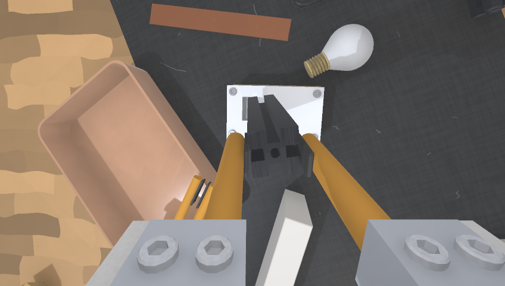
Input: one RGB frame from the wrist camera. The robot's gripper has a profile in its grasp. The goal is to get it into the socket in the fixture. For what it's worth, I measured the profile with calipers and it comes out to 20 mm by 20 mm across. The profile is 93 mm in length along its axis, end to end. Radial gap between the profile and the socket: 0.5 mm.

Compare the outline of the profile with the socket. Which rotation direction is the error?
Counterclockwise

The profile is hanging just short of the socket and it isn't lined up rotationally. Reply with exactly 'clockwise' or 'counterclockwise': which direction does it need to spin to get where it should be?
clockwise

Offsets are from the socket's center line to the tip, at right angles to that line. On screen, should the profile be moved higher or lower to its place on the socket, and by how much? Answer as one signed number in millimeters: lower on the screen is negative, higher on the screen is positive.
-1.5 mm

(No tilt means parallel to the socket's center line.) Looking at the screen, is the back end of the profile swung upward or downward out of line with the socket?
downward

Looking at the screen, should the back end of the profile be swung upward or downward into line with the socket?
upward

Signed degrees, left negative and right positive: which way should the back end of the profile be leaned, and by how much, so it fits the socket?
-9°

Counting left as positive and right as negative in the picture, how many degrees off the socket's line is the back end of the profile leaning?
-9°

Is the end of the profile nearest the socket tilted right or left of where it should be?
left

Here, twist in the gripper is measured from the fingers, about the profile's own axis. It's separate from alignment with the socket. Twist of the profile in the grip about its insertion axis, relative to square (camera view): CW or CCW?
CCW

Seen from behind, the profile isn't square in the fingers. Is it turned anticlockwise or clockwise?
anticlockwise

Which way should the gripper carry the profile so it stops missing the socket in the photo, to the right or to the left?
It should carry it to the left.

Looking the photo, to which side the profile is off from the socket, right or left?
Right
